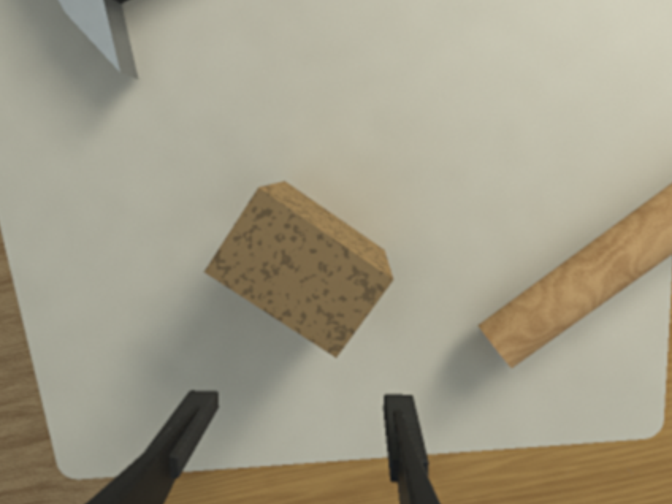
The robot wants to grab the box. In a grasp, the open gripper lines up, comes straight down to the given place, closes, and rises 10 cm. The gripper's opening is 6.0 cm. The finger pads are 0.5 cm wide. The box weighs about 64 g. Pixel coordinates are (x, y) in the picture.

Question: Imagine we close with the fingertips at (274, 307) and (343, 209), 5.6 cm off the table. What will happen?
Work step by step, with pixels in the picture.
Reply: Way in: clear.
The fingers overlap it by 2.1 cm from their tips.
Width at the pads: 4.5 cm
Once gripped, the pads press on it head-on.
Weight: about 64 g
Center of mass: (307, 259), 0.1 cm horizontally from the middle of where it's gripped
The pads can hold that.
Answer: It's held firmly, and lifts cleanly.
